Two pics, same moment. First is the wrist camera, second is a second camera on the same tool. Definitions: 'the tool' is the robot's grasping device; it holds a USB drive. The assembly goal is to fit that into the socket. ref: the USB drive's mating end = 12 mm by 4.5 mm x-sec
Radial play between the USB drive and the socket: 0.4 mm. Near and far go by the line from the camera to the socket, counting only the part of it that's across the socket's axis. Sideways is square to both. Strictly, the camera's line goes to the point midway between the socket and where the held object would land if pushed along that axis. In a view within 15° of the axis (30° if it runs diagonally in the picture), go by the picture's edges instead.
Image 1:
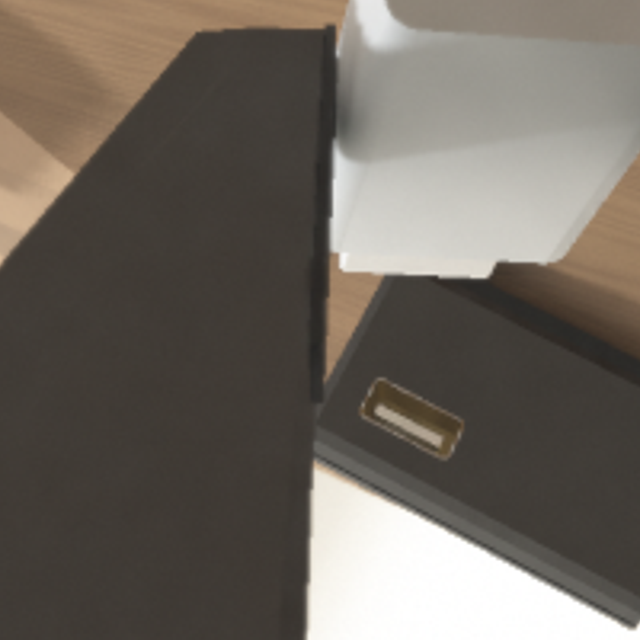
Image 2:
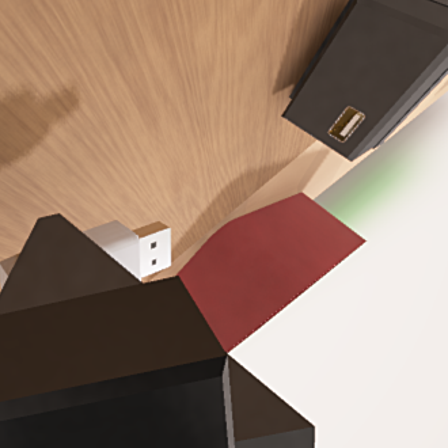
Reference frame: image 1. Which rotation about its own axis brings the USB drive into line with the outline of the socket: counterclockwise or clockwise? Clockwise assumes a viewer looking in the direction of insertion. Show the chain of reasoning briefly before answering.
Across its tip, its midline runs from x=340, y=245 to x=487, y=253
Matched to the socket, that would run from x=349, y=213 to x=480, y=285
So it's rolled about 28° counterclockwise
Final answer: Clockwise
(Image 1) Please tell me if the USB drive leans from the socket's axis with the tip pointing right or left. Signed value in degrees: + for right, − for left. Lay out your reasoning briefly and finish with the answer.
Tip at x=414, y=249
30 mm back along its center line: x=490, y=88
If it were straight, that would be at x=421, y=115
The difference has a component of 69.0 px right
At about 15.87 px/mm, that's 69.0 / 15.87 = 4.3 mm
Its back end leans asin(4.3 / 30) = 8° that way, so its tip points left
Final answer: -8
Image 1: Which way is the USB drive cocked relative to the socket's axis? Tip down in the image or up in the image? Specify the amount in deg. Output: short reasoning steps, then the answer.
Tip at x=414, y=249
30 mm back along its center line: x=490, y=88
If it were straight, that would be at x=421, y=115
The difference has a component of 29.8 px up in the image
At about 14.77 px/mm, that's 29.8 / 14.77 = 2.0 mm
Its back end leans asin(2.0 / 30) = 4° that way, so its tip points down in the image
Final answer: Down, 4°
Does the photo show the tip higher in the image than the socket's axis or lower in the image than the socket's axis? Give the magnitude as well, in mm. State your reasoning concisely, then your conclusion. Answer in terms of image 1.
Tip at x=414, y=249, socket at x=411, y=418
Gap along the axis ≈ 85.5 mm
Pushed straight in, it lands at x=405, y=430
Its miss has a component of 11.8 px down in the image
Scale that way ≈ 7.55 px/mm
Offset = 11.8 / 7.55 = 1.6 mm
Final answer: Lower, 1.6 mm
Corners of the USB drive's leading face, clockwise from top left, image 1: x=341, y=219, x=487, y=227, x=488, y=279, x=340, y=272
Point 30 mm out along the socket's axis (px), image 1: x=415, y=371
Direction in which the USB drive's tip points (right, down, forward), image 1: [-0.14, 0.40, 0.91]
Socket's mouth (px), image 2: x=345, y=124
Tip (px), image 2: x=165, y=243
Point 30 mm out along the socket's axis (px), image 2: x=289, y=158
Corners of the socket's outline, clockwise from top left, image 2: x=348, y=106, x=365, y=115, x=342, y=142, x=328, y=132
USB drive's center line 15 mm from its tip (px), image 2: x=119, y=260
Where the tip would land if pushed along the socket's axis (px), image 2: x=351, y=127
